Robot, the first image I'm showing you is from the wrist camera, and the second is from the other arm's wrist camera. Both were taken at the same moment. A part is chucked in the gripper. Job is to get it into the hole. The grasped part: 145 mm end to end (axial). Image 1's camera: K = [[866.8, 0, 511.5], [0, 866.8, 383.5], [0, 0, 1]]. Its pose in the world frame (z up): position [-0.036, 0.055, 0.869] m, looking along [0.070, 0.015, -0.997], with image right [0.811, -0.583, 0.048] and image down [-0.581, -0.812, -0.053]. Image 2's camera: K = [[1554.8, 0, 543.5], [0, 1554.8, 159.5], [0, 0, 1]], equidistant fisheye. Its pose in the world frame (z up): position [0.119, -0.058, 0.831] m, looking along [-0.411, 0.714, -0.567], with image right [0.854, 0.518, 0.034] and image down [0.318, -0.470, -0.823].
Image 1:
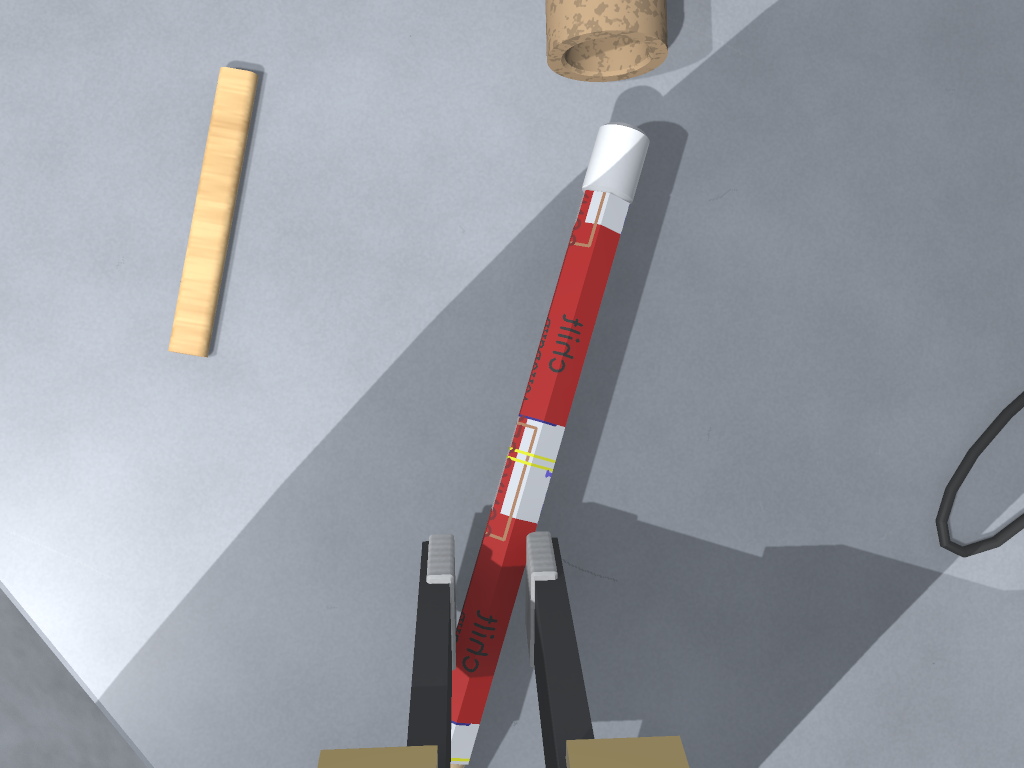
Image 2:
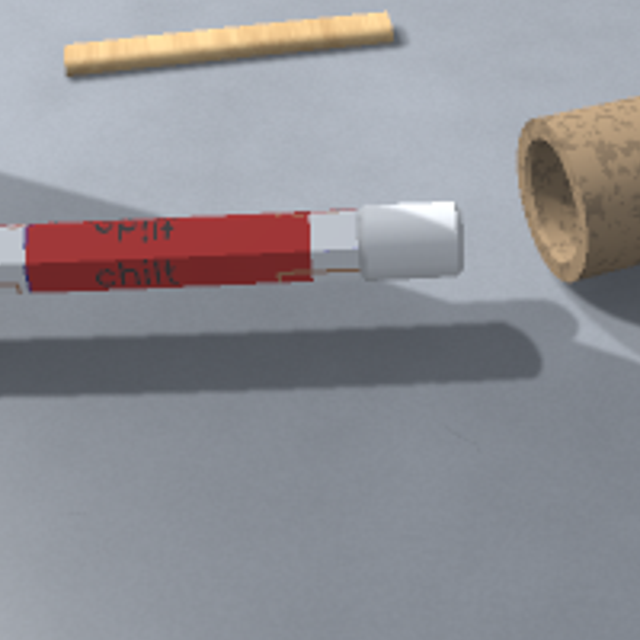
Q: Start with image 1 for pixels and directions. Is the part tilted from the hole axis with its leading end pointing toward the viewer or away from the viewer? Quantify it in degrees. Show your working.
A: If it were straight, the part would be seen about 71° from end-on
It's seen about 69° from end-on
Its rear end leans 71 - 69 = 2° toward the viewer, so its leading end points away from the viewer
=> Away, 2°
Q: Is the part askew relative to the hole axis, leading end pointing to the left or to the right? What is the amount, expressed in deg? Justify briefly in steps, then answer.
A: Leading end at (625, 131)
50 mm back along its center line: (556, 369)
If it were straight, that would be at (632, 379)
The difference has a component of 75.4 px to the left
At about 5.07 px/mm, that's 75.4 / 5.07 = 14.9 mm
Its rear end leans asin(14.9 / 50) = 17° that way, so its leading end points to the right
=> Right, 17°
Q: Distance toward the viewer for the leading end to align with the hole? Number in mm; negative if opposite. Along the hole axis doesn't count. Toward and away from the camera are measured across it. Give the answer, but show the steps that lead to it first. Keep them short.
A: Image 1: leading end at (625, 131), hole at (606, 57)
Image 2: leading end at (462, 238), hole at (550, 200)
Let g be the gap along the axis, d the offset away from image 1's camera, and s the offset to the right in image 1
s ≈ 3.3 mm
In image 1 it looks 14.1 mm out along the axis: 0.92 g + 0.4 d = 14.1
In image 2 it looks 2.3 mm across the axis (down is positive): 0.88 d + 0.48 s = 2.3
Solving: g = 15.0 mm, d = 0.8 mm
=> 0.8
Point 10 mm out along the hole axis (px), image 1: (608, 106)
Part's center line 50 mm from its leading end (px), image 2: (106, 255)
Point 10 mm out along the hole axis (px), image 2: (486, 216)
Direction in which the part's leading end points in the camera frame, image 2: [0.99, -0.05, 0.11]
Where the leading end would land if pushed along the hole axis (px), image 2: (560, 215)
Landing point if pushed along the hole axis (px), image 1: (623, 58)
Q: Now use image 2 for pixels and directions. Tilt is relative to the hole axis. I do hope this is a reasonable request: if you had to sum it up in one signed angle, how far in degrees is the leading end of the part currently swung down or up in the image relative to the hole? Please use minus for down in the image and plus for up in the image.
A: -11°
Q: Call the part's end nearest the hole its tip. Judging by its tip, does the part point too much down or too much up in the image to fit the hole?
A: down
